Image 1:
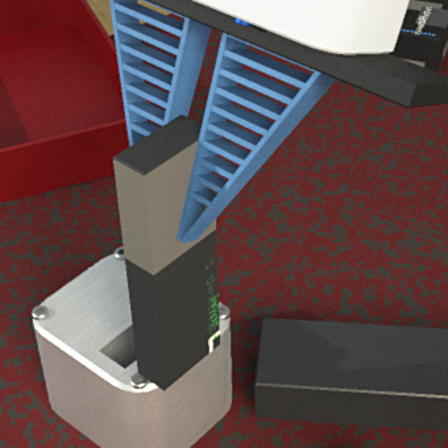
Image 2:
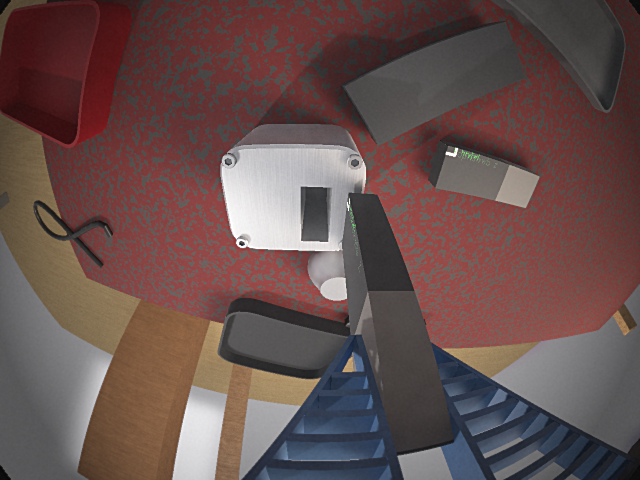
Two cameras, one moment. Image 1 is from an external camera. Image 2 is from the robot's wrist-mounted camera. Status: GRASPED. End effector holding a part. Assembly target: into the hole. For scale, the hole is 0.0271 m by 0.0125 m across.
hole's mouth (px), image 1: [140, 336]
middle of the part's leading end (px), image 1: [179, 358]
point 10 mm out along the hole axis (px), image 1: [138, 315]
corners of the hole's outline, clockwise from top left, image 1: [98, 350], [155, 306], [182, 322], [125, 369]
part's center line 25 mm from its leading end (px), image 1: [175, 303]
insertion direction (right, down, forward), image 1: [0.04, 0.76, 0.65]
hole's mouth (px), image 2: [315, 216]
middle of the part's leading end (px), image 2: [358, 221]
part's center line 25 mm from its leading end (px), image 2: [367, 261]
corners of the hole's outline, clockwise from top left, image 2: [300, 186], [332, 187], [328, 242], [300, 241]
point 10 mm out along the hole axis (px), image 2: [315, 229]
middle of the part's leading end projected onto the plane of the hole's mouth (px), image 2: [357, 218]
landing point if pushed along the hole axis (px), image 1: [180, 363]
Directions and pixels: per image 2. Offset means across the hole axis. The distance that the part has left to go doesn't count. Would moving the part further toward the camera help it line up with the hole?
Yes
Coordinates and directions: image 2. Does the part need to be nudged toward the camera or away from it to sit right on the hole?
Toward it
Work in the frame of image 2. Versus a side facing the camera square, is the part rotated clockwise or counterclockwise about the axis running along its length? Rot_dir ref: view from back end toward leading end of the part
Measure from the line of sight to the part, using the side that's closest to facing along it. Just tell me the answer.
clockwise
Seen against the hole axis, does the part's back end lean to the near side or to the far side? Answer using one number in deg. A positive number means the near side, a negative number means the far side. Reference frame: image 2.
0.0
